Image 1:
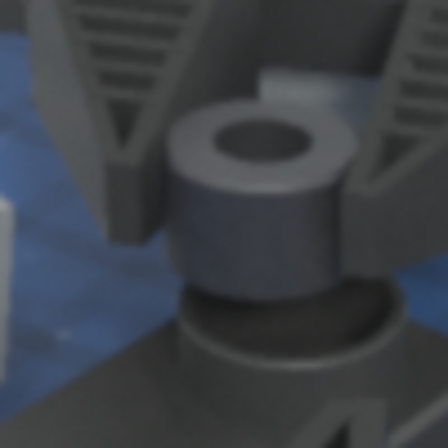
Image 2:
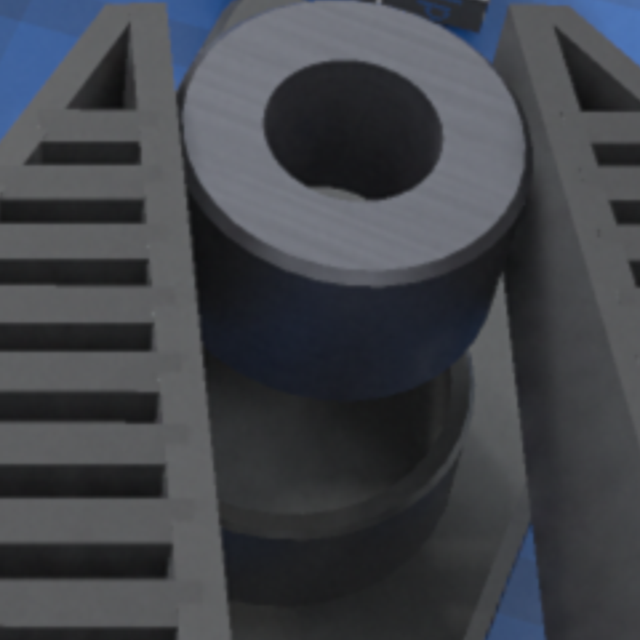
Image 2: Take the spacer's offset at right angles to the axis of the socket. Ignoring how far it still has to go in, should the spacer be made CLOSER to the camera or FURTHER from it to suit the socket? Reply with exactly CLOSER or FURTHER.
CLOSER
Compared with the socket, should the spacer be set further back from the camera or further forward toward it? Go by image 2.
Further forward
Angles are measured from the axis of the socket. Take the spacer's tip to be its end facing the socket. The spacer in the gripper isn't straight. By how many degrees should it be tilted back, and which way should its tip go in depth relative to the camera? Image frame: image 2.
3°, tip toward the camera
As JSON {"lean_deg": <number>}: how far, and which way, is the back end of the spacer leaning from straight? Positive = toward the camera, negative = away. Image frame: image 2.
{"lean_deg": 3}
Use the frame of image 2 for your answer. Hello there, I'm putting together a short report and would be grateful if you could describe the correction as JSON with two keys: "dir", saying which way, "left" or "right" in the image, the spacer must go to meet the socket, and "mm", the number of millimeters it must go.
{"dir": "left", "mm": 2.0}
